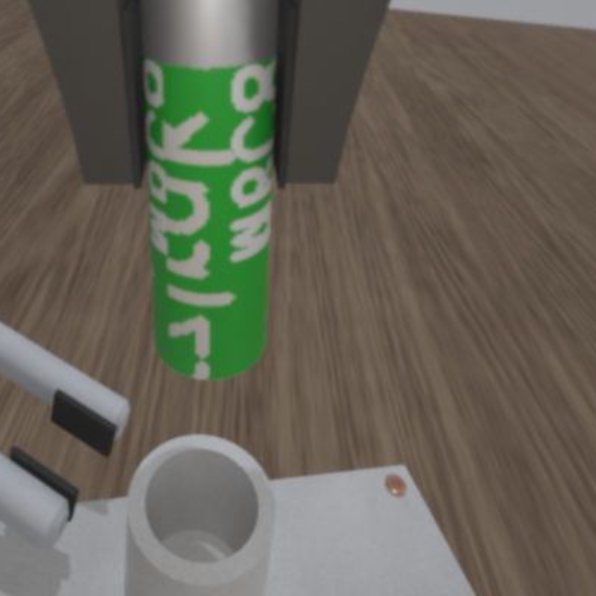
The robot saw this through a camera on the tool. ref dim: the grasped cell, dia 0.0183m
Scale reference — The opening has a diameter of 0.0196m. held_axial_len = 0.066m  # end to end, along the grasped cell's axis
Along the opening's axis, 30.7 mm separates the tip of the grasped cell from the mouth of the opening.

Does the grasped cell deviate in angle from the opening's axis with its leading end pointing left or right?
Right
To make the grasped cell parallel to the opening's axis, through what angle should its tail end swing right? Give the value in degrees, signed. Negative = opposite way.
+4
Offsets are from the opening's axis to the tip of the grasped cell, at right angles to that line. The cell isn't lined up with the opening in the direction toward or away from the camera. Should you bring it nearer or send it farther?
Nearer
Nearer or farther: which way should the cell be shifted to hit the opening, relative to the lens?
Nearer
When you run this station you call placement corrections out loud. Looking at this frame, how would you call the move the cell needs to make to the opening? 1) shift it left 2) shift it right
2
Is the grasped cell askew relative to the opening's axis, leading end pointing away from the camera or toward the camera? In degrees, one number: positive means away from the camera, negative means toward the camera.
+2
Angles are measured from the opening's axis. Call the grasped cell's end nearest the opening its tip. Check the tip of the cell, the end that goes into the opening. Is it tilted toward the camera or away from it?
Away from it
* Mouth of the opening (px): [201, 500]
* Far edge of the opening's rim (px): [206, 449]
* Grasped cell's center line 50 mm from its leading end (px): [209, 38]
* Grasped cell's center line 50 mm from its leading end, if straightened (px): [235, 36]
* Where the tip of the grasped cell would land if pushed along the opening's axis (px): [197, 478]
